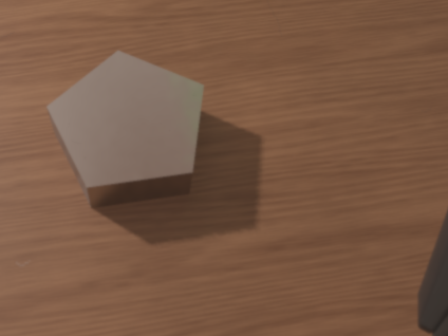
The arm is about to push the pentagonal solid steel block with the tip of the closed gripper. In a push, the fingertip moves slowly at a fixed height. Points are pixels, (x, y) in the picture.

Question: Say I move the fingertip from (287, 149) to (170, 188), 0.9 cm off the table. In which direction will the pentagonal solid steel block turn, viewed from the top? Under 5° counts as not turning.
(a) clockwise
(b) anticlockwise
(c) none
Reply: a
